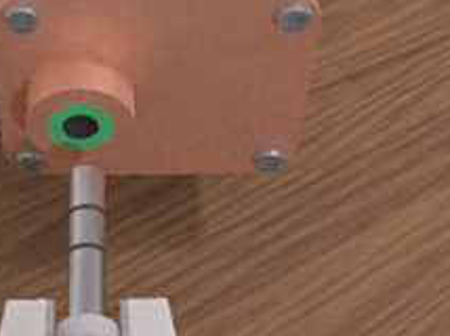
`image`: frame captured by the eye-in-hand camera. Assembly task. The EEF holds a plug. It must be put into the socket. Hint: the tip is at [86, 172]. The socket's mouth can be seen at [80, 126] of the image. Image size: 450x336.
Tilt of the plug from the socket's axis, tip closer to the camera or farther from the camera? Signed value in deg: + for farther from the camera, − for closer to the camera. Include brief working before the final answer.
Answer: Tip at [86, 172]
20 mm back along its center line: [86, 272]
If it were straight, that would be at [86, 273]
The difference has a component of 0.0 px closer to the camera
At about 3.6 px/mm, that's 0.0 / 3.6 = 0.0 mm
Its back end leans asin(0.0 / 20) = 0° that way
=> 0
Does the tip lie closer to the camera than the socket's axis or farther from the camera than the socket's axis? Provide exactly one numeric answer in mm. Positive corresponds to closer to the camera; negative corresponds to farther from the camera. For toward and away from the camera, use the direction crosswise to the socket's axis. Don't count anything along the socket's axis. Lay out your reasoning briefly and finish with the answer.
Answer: Tip at [86, 172], socket at [80, 126]
Gap along the axis ≈ 8.5 mm
Pushed straight in, it lands at [86, 135]
Its miss has a component of 9.0 px farther from the camera
Scale that way ≈ 3.61 px/mm
Offset = 9.0 / 3.61 = 2.5 mm
=> -2.5
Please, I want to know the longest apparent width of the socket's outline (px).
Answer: 37
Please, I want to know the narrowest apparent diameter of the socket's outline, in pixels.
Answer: 25
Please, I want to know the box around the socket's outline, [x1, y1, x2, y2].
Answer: [61, 114, 99, 139]
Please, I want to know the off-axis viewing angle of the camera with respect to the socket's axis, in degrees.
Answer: 49
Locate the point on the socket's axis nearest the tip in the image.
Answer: [80, 163]
